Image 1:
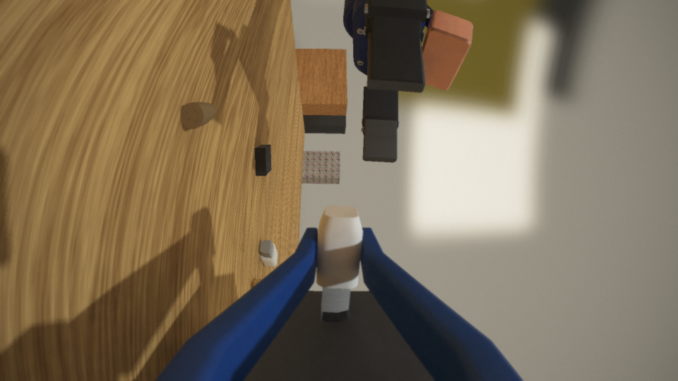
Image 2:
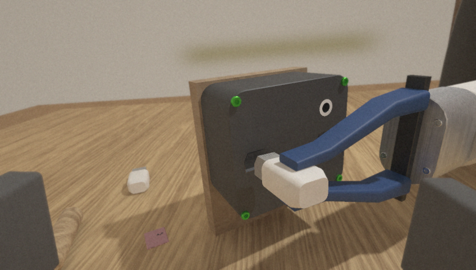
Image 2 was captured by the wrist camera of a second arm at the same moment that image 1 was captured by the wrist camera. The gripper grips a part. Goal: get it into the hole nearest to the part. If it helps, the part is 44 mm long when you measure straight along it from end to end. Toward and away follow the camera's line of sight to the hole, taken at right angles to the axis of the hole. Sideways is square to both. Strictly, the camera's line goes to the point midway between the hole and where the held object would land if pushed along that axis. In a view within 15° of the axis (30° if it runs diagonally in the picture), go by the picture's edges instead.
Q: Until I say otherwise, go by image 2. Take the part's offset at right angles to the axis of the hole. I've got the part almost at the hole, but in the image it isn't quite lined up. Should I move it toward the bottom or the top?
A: bottom
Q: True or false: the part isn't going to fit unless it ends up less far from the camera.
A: True
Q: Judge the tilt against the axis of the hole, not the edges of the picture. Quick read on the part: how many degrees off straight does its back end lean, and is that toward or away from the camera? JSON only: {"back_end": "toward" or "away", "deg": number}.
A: {"back_end": "toward", "deg": 3}
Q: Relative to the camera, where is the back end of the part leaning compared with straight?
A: Toward the camera
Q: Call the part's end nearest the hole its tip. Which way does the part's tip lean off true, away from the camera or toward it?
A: Away
